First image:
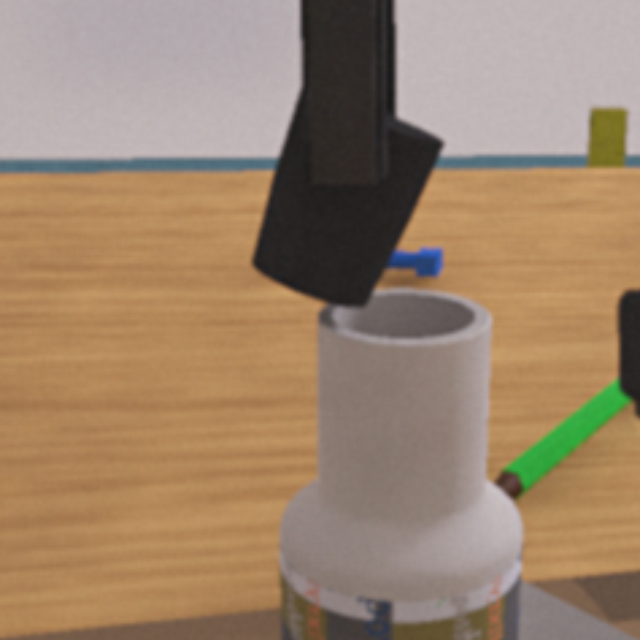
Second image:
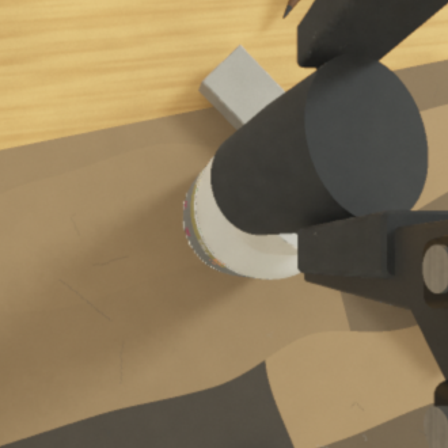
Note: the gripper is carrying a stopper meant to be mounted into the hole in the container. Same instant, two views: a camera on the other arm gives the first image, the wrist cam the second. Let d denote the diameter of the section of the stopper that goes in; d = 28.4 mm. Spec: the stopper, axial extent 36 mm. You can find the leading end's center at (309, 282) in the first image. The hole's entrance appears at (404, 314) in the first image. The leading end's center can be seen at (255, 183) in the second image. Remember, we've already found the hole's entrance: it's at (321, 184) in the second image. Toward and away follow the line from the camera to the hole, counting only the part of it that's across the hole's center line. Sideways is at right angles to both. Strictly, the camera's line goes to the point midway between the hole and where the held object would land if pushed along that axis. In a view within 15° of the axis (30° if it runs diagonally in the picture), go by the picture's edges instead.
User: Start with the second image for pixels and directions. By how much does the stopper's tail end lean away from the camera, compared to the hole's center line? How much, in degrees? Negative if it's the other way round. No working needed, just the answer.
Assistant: 21
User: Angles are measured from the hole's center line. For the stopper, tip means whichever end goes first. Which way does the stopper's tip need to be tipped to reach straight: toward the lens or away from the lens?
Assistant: Away from the lens, by 21°.
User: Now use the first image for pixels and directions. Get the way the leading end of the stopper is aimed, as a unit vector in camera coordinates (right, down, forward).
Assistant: [-0.36, 0.91, 0.17]
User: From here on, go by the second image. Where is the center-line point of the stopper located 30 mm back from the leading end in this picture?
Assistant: (348, 147)
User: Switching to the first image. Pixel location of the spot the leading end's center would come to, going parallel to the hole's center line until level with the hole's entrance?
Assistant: (310, 314)
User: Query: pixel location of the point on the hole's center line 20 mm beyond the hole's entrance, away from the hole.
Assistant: (405, 218)
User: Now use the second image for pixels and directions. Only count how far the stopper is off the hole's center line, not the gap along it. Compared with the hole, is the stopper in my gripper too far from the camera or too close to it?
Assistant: It's too close to the camera.
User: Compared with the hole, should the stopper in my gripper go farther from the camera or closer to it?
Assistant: It should go farther from the camera.
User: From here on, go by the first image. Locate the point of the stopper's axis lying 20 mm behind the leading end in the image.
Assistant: (345, 189)
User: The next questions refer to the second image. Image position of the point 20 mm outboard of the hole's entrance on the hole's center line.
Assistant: (356, 170)
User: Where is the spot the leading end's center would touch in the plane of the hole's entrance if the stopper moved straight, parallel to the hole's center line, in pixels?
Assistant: (249, 187)
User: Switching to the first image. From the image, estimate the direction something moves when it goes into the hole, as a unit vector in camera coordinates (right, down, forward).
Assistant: [-0.02, 0.96, 0.27]
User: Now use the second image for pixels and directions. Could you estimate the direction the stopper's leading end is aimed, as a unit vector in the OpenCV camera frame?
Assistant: [-0.50, 0.10, 0.86]
